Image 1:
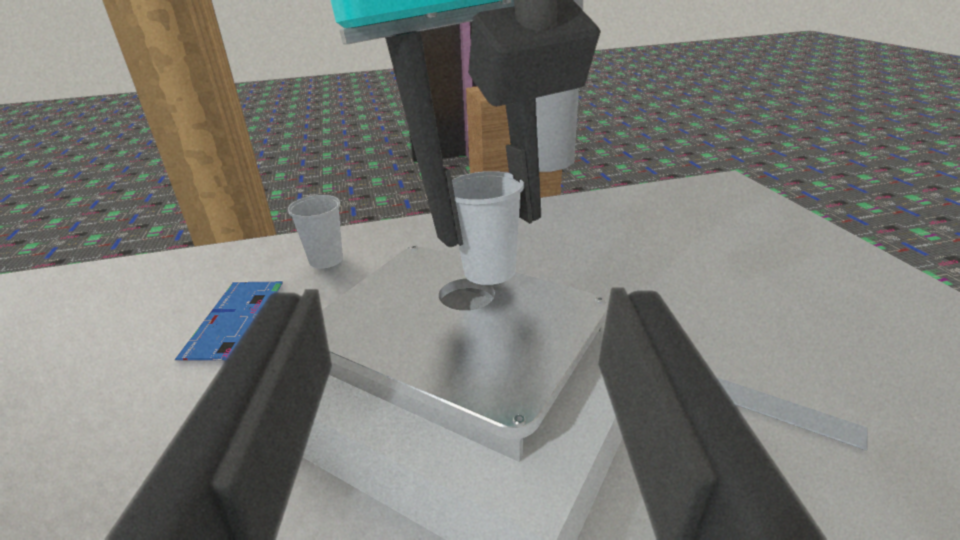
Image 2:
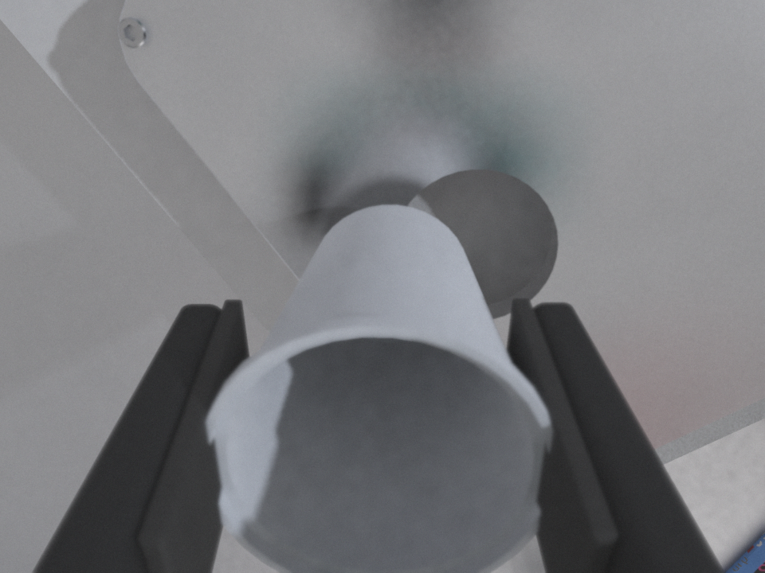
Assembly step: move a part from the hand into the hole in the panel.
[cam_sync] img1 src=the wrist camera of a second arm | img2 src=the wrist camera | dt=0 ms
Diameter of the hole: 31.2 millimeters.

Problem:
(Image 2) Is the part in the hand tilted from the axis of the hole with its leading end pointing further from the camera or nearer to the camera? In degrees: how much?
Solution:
Nearer, 3°
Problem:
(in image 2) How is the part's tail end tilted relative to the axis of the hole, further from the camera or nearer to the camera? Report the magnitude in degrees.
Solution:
Further, 3°
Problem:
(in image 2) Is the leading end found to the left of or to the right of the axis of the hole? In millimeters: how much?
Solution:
Left, 16.0 mm
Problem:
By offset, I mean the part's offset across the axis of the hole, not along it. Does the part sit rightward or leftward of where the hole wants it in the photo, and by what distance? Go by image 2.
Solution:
Leftward, 16.0 mm
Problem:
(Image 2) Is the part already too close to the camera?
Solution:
No
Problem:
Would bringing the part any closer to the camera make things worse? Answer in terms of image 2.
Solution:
No
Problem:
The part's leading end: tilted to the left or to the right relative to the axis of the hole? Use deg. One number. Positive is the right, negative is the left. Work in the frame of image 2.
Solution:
-1
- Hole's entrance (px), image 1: [466, 293]
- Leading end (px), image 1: [490, 271]
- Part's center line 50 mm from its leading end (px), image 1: [483, 186]
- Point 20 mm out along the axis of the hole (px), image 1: [464, 262]
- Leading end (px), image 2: [390, 278]
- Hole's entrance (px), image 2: [475, 249]
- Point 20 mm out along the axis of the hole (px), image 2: [483, 293]
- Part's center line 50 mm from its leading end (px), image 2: [378, 475]
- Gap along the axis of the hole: 8.5 mm
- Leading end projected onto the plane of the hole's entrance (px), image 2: [392, 260]
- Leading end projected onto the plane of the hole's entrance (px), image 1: [490, 284]
